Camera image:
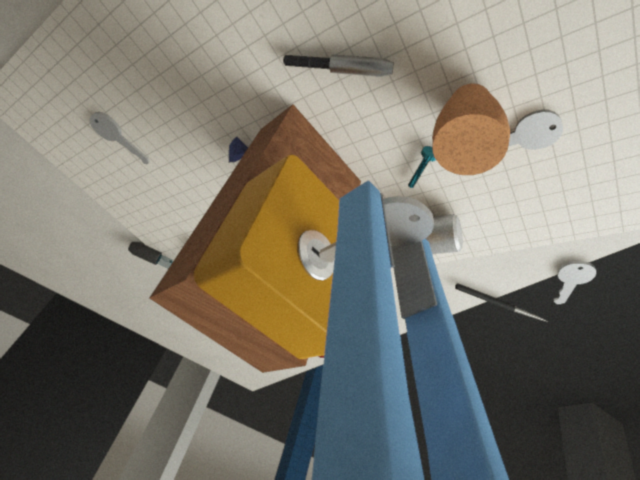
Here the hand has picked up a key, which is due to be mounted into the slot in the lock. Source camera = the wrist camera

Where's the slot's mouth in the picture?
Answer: (318, 254)
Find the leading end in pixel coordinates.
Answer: (322, 258)
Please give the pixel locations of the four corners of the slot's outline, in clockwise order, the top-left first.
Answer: (312, 245), (325, 257), (324, 262), (311, 249)
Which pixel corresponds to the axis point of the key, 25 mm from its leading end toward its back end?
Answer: (363, 238)
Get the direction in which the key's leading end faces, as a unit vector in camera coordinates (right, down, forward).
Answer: [-0.68, 0.35, 0.64]
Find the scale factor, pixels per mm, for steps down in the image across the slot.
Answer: 2.2
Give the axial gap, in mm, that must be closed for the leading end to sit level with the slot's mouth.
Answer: 4.3 mm
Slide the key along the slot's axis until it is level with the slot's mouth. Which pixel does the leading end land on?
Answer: (315, 261)
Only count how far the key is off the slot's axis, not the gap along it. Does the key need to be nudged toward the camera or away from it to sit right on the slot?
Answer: Away from it
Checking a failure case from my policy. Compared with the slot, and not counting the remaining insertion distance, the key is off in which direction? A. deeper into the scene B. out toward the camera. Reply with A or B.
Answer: B
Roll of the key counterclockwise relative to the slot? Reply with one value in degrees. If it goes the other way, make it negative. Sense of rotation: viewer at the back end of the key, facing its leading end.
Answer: 8
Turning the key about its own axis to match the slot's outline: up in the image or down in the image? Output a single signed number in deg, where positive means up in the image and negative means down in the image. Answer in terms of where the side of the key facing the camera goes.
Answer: 8
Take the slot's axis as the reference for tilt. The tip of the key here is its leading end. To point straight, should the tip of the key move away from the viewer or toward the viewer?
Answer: toward
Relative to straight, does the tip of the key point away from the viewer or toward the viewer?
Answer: away
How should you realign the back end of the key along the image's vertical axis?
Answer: Tilt it down
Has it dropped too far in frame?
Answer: Yes
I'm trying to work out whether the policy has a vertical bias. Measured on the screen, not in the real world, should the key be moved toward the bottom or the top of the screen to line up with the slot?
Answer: Top
